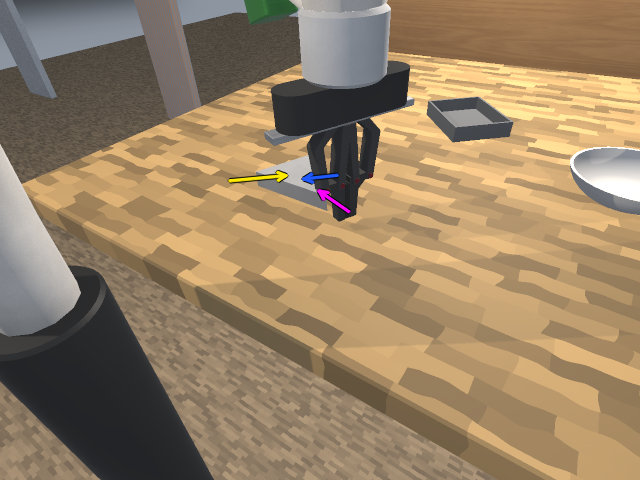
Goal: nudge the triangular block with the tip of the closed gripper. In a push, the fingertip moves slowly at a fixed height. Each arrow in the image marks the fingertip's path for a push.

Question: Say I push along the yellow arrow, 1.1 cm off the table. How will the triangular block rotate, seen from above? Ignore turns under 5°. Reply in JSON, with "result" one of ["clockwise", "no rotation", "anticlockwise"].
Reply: {"result": "clockwise"}

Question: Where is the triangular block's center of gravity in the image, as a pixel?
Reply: (298, 179)
